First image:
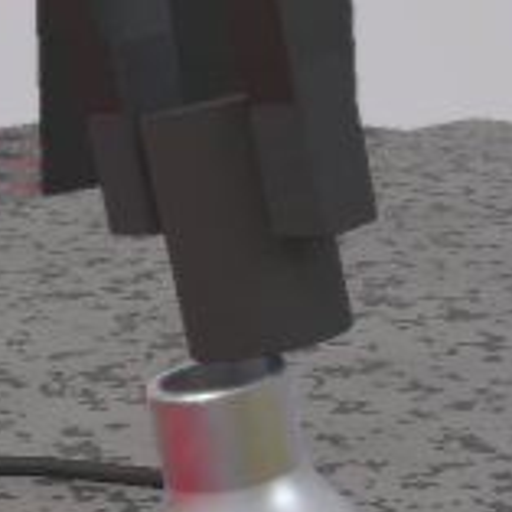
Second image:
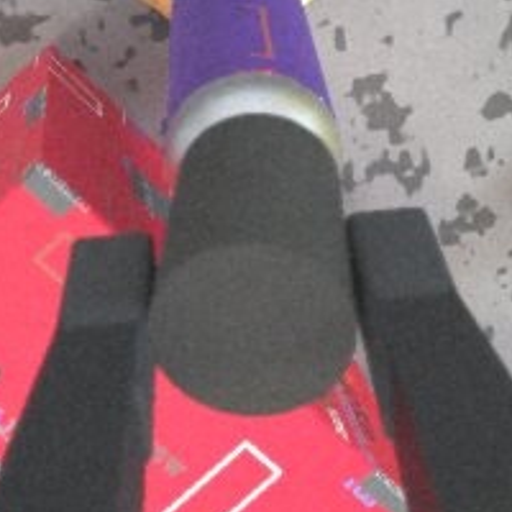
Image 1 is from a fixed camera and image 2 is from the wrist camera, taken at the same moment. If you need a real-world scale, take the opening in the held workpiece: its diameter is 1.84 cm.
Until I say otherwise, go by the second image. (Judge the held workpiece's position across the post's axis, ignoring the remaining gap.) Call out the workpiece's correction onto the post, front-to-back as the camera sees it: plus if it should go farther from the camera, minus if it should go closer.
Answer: +10 mm

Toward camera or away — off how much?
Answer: 10 mm toward the camera.

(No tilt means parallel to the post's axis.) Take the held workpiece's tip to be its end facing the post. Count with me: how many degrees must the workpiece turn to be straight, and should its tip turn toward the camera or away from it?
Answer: 3 degrees, toward the camera.

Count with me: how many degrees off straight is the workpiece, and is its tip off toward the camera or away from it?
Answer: 3 degrees, away from the camera.

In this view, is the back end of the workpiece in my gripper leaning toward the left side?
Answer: Yes
